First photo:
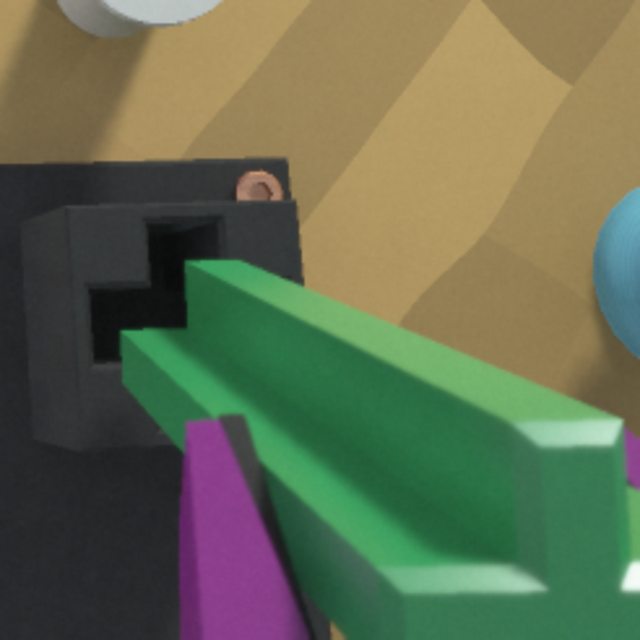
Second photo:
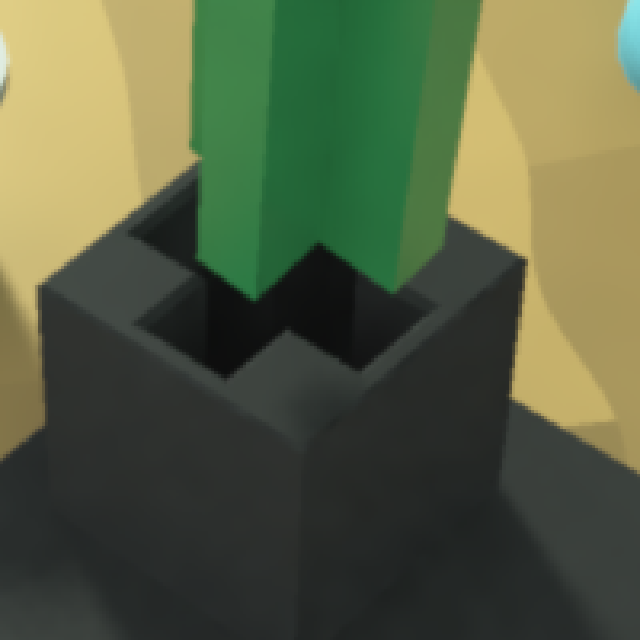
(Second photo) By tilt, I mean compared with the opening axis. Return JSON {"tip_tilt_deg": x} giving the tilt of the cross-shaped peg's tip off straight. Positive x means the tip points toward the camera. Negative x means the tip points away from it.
{"tip_tilt_deg": -10.3}
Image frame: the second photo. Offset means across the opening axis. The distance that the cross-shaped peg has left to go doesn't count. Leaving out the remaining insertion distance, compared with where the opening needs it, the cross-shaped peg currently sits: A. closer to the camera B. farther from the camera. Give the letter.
A
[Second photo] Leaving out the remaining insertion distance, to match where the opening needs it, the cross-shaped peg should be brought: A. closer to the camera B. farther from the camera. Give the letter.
B
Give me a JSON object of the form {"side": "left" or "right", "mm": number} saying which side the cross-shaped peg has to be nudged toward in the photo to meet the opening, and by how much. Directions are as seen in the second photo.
{"side": "left", "mm": 2.5}
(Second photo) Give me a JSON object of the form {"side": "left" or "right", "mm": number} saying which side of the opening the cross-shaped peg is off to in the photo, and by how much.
{"side": "right", "mm": 2.5}
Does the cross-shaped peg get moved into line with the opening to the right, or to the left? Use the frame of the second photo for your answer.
left
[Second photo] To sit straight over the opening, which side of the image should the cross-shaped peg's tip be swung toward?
Right
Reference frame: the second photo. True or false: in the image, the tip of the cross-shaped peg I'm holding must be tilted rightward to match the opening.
True
